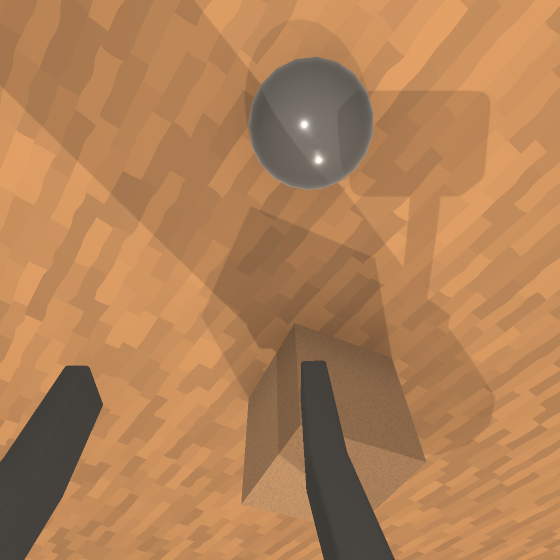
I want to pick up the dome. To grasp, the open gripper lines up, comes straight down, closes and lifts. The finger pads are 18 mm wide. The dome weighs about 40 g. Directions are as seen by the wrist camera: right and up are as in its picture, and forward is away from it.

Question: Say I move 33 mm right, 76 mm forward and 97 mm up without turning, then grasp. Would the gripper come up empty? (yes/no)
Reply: yes
